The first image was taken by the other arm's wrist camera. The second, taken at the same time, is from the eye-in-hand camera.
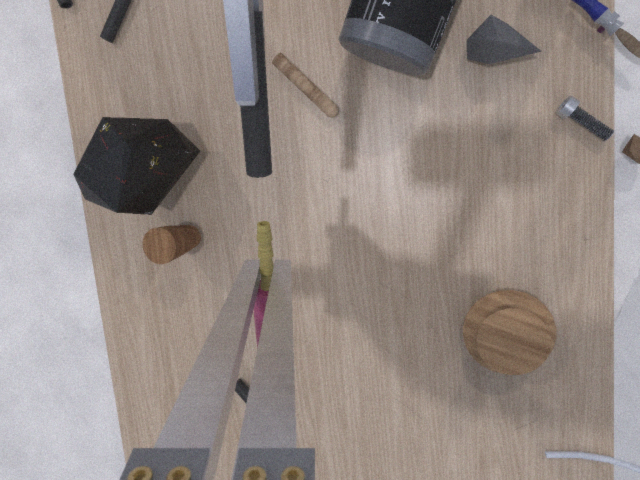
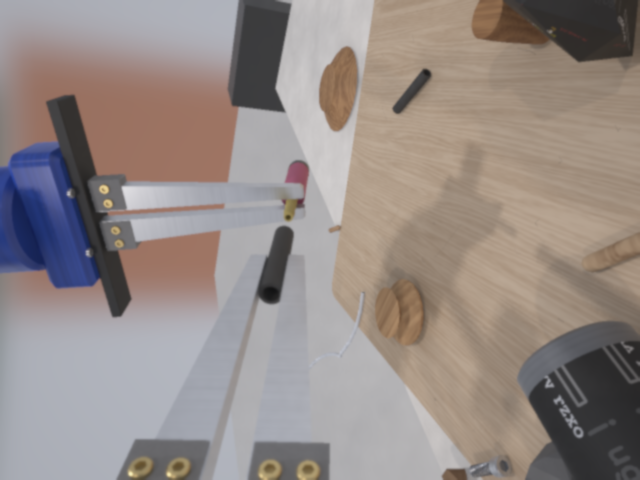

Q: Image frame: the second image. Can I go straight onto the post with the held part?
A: Yes. It's lined up and straight, so slide it straight on.
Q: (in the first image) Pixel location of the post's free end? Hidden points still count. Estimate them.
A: [263, 223]
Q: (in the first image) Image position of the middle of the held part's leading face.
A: [259, 173]
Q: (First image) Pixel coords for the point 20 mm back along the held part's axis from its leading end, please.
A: [255, 117]
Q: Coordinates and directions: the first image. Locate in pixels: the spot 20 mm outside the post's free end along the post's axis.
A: [259, 173]
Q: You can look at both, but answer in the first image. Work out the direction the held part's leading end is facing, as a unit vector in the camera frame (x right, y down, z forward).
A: [0.01, 0.87, 0.48]
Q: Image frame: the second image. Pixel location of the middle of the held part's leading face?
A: [284, 234]
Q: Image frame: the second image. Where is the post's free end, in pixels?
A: [288, 217]
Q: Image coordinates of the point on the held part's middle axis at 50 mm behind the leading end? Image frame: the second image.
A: [271, 291]
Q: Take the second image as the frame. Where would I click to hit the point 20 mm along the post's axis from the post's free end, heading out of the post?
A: [284, 234]
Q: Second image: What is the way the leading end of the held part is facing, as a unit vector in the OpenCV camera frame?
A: [0.02, -0.44, 0.90]
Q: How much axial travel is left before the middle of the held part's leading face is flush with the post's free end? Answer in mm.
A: 20.2 mm
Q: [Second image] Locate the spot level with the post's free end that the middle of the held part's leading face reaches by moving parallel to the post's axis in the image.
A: [288, 217]
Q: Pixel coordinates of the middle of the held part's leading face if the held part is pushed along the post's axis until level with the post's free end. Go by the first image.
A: [263, 223]
